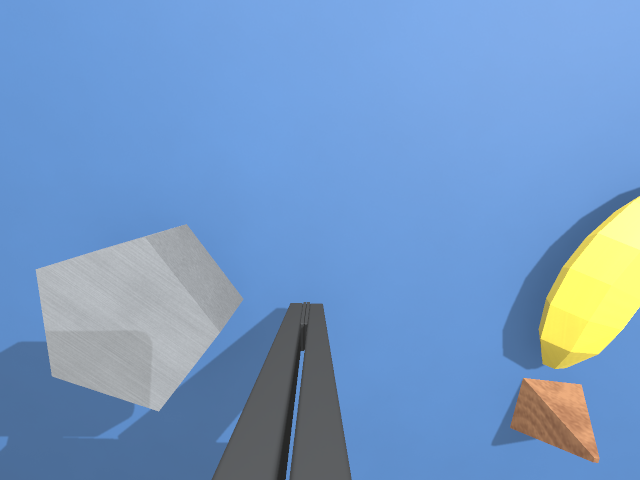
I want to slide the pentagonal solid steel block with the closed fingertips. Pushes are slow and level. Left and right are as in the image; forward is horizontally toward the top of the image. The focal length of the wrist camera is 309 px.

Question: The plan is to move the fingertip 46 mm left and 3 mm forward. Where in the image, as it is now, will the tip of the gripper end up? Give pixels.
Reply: [217, 307]

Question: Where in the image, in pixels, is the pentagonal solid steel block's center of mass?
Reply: [147, 310]

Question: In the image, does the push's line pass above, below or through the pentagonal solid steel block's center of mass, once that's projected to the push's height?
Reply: Through it

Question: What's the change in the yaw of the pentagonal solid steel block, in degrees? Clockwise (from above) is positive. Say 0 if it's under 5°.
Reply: 0
